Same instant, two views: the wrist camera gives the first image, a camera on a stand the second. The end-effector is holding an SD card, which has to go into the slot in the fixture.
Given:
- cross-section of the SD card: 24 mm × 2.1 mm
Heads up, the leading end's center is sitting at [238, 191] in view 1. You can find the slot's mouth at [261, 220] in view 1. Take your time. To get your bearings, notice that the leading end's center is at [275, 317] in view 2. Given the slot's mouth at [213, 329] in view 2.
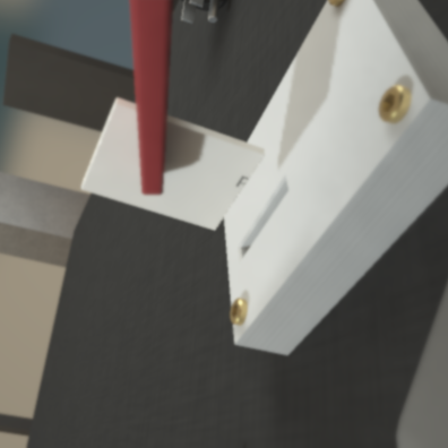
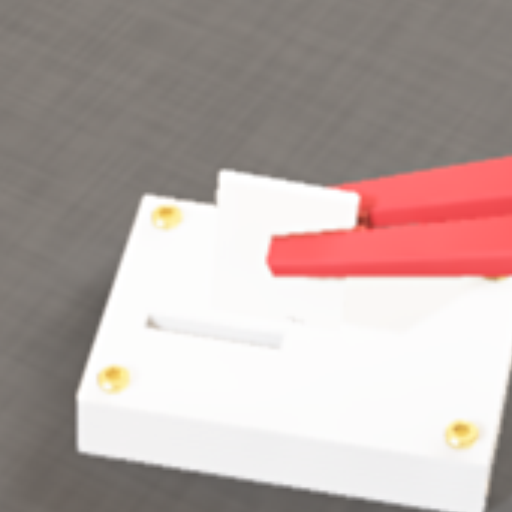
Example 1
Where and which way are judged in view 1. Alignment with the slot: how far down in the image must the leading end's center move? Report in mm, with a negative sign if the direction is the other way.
5.1
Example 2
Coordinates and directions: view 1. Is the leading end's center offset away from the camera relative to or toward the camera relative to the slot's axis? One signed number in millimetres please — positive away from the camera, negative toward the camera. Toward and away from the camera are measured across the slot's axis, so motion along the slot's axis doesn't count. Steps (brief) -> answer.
View 1: leading end at [238, 191], slot at [261, 220]
View 2: leading end at [275, 317], slot at [213, 329]
Let g be the gap along the axis, d the offset away from view 1's camera, and s the offset downward in view 1
s ≈ -5.1 mm
In view 1 it looks 6.2 mm out along the axis: 0.93 g + 0.38 d + 0.01 s = 6.2
In view 2 it looks 11.0 mm across the axis (right is positive): -0.51 d - 0.86 s = 11.0
Solving: g = 12.0 mm, d = -13.0 mm
Final answer: -13.0
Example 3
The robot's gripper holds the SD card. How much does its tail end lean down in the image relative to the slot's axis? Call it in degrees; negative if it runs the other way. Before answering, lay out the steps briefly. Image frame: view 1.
Leading end at [238, 191]
30 mm back along its center line: [107, 149]
If it were straight, that would be at [104, 156]
The difference has a component of 7.8 px up in the image
At about 4.86 px/mm, that's 7.8 / 4.86 = 1.6 mm
Its tail end leans asin(1.6 / 30) = 3° that way, so its leading end points down in the image
Final answer: -3
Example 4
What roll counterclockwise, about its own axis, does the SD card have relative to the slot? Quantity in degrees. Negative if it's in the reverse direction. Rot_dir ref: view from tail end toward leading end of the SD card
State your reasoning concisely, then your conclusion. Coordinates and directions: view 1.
Across its leading end, its midline runs from [215, 227] to [264, 151]
Matched to the slot, that would run from [215, 226] to [265, 152]
So it's rolled about 1° counterclockwise
Final answer: 1
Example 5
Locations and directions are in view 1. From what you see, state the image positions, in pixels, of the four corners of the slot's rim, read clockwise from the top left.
[284, 177], [287, 190], [240, 259], [238, 247]
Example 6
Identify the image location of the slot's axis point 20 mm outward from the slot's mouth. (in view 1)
[184, 201]
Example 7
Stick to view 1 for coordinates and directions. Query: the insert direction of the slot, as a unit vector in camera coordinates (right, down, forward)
[0.95, 0.25, 0.21]
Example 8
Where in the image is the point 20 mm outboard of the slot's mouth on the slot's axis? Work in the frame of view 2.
[214, 251]
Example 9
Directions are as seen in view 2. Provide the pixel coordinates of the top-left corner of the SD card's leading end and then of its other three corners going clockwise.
[211, 302], [341, 325], [339, 333], [208, 310]
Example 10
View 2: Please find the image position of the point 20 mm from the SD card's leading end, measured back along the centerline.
[283, 237]
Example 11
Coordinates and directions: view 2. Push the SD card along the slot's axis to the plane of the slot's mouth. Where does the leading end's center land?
[273, 364]
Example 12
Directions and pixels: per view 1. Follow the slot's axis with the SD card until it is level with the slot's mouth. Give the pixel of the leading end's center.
[288, 205]
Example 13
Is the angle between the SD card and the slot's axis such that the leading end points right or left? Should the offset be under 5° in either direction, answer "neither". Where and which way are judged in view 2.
neither
